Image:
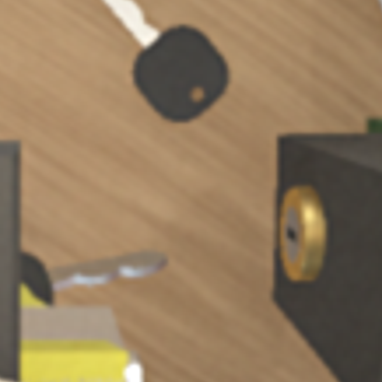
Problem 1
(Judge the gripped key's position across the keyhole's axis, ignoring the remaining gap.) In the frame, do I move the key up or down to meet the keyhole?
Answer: up
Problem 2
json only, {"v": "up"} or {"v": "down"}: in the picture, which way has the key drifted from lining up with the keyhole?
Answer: {"v": "down"}
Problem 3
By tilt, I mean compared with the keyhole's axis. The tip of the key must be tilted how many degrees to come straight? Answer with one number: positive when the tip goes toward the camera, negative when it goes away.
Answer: +11°
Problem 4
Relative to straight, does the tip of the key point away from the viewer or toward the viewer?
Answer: away
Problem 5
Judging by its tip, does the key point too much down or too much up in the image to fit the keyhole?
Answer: up
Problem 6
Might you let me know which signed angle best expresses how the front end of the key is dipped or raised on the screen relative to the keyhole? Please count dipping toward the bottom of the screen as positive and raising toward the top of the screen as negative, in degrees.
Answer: -9°
